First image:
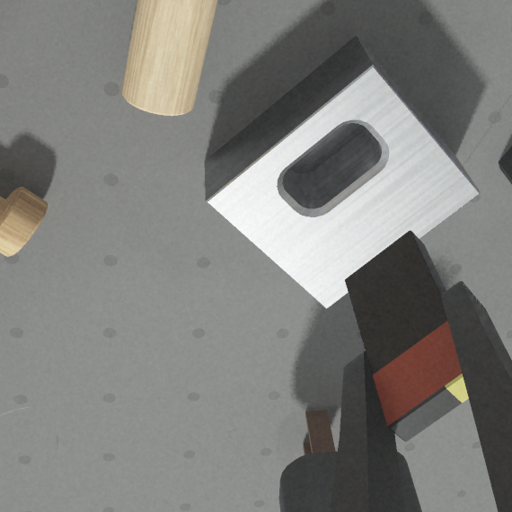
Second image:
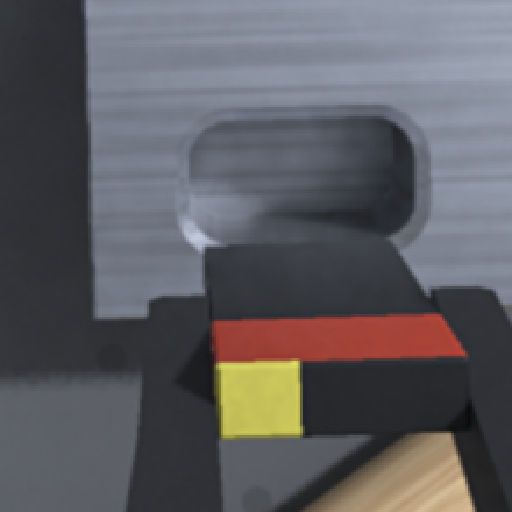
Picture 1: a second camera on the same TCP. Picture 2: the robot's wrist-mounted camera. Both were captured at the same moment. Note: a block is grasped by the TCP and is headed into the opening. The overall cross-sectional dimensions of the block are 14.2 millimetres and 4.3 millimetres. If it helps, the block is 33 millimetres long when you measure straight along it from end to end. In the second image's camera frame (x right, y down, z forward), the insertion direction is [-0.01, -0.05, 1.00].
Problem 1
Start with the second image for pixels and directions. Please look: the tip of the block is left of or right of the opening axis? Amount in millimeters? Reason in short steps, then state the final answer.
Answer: Tip at (298, 270), opening at (303, 183)
Gap along the axis ≈ 38.1 mm
Pushed straight in, it lands at (268, 186)
Its miss has a component of 35.0 px left
Scale that way ≈ 10.35 px/mm
Offset = 35.0 / 10.35 = 3.4 mm
=> 3.4 mm left

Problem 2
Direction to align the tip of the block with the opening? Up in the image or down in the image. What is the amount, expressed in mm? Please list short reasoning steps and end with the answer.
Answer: Tip at (298, 270), opening at (303, 183)
Gap along the axis ≈ 38.1 mm
Pushed straight in, it lands at (268, 186)
Its miss has a component of 2.9 px down in the image
Scale that way ≈ 10.29 px/mm
Offset = 2.9 / 10.29 = 0.3 mm
=> 0.3 mm up

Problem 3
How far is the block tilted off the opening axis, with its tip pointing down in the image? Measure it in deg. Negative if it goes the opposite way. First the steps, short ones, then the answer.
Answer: Tip at (298, 270)
30 mm back along its center line: (337, 382)
If it were straight, that would be at (338, 382)
The difference has a component of 0.5 px down in the image
At about 17.2 px/mm, that's 0.5 / 17.2 = 0.0 mm
Its tail end leans asin(0.0 / 30) = 0° that way
=> 0
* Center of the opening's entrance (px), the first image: (333, 169)
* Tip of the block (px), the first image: (384, 261)
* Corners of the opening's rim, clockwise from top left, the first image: (274, 183), (356, 117), (390, 156), (311, 218)
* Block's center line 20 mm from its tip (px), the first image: (413, 339)
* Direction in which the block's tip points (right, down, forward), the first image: [-0.18, -0.47, 0.86]
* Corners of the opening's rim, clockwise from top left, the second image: (186, 123), (415, 116), (418, 242), (190, 249)
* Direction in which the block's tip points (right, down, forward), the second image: [-0.01, -0.05, 1.00]
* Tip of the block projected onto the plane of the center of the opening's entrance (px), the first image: (345, 159)

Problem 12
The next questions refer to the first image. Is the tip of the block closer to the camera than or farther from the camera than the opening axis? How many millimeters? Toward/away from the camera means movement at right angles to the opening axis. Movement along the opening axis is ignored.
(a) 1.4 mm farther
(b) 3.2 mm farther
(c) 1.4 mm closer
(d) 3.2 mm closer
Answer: c

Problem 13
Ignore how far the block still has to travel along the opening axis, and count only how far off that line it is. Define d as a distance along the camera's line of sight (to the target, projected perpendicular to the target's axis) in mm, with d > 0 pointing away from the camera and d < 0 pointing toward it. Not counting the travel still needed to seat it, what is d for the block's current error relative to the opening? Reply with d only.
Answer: -1.4
